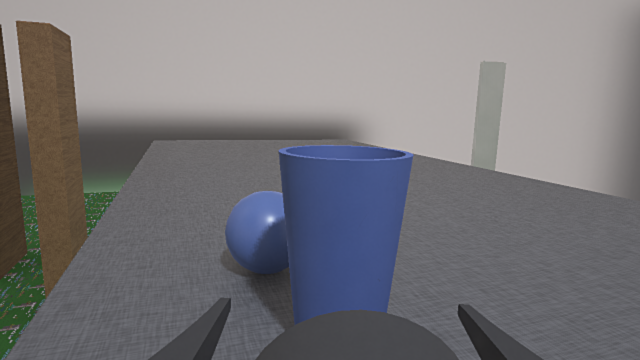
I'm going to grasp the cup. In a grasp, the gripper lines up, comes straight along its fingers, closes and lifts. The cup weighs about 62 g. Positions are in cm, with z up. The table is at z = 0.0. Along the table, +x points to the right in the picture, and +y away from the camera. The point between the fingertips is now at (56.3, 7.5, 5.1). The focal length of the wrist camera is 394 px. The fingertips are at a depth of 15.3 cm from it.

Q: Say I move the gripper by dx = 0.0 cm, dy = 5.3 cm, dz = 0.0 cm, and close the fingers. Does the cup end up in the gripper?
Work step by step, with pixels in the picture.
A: Open fingertips: (254, 253) and (423, 257)
Their height above the table: 5.1 cm
Way in: clear.
The fingers overlap it by 2.3 cm from their tips.
Width at the pads: 5.5 cm
Once gripped, the pads press on it about 10° from head-on.
Weight: about 62 g
Center of mass: (341, 251)
The pads can hold that.
Answer: Yes.

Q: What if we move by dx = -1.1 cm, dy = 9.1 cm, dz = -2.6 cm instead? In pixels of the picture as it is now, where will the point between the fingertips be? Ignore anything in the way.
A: (316, 271)

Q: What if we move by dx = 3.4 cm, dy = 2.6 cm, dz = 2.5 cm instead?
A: (418, 226)

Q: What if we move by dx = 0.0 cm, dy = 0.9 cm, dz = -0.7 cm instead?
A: (342, 310)

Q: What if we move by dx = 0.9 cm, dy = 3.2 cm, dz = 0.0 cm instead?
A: (359, 272)

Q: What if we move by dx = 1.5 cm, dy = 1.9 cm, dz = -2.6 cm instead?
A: (372, 339)

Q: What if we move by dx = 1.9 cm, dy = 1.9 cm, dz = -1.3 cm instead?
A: (384, 313)

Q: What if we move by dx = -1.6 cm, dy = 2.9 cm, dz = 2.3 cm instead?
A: (305, 226)
